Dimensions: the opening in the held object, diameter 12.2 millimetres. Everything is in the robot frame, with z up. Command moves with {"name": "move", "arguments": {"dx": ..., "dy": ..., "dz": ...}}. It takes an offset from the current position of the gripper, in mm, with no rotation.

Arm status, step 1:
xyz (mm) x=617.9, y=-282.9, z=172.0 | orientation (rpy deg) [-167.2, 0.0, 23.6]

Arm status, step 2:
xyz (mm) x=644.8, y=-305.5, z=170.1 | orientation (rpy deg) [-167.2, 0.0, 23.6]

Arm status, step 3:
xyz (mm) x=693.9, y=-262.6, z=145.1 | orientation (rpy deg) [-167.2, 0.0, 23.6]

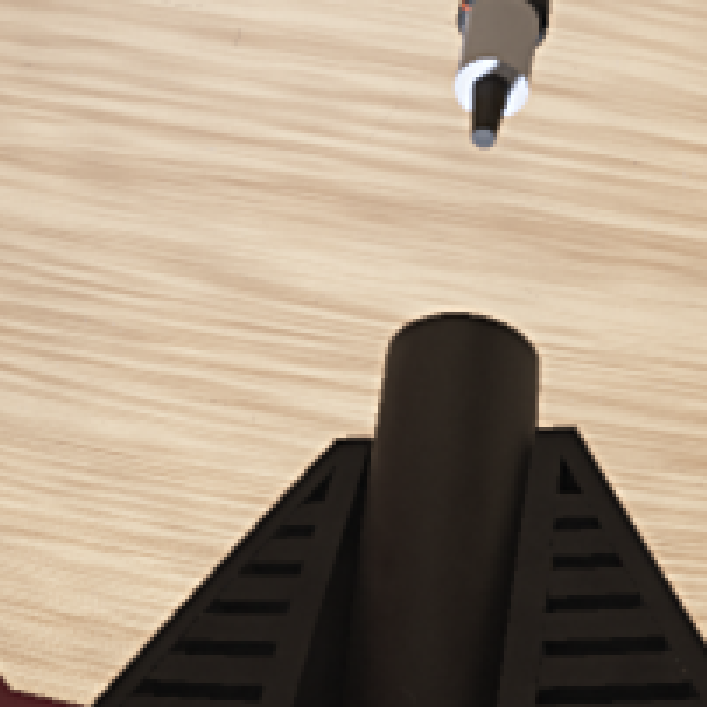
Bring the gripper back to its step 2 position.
{"name": "move", "arguments": {"dx": -49.1, "dy": -42.9, "dz": 25.0}}
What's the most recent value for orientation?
[-167.2, 0.0, 23.6]
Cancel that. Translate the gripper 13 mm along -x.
{"name": "move", "arguments": {"dx": -13.0, "dy": 0.0, "dz": 0.0}}
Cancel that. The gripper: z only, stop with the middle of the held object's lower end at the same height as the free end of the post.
{"name": "move", "arguments": {"dx": 0.0, "dy": 0.0, "dz": -40.9}}
